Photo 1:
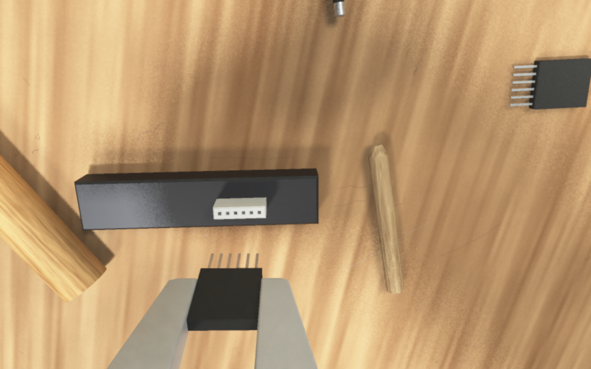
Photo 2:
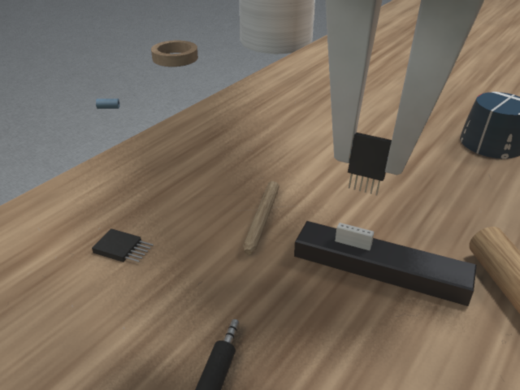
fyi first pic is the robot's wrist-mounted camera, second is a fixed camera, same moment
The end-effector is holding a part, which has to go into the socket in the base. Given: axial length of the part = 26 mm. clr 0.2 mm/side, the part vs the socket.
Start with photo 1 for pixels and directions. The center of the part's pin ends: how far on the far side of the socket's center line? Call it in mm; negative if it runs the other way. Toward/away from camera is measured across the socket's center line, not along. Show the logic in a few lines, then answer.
Photo 1: tip at (235, 254), socket at (239, 213)
Photo 2: tip at (362, 191), socket at (355, 228)
Let g be the gap along the axis, d the offset away from photo 1's camera, and s the offset to the right in photo 1
s ≈ 1.7 mm
In photo 1 it looks 11.6 mm out along the axis: 0.37 g + 0.93 d - 0.02 s = 11.6
In photo 2 it looks 17.3 mm out along the axis: 0.78 g + 0.57 d + 0.26 s = 17.3
Solving: g = 17.6 mm, d = 5.5 mm
Answer: +5.5

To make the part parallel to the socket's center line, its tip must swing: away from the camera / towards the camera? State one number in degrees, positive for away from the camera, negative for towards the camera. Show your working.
If it were straight, the part would be seen about 27° from end-on
It's seen about 38° from end-on
Its back end leans 38 - 27 = 11° away from the camera, so its tip points towards the camera
Answer: +11
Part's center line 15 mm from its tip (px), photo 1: (228, 291)
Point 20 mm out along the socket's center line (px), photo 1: (232, 239)
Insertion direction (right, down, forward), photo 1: [-0.03, -0.29, 0.96]
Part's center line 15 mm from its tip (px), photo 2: (368, 161)
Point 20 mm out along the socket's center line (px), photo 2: (360, 194)
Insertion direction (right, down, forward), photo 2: [0.00, 0.81, 0.58]
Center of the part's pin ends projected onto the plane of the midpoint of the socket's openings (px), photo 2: (358, 221)
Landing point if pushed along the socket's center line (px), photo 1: (240, 229)
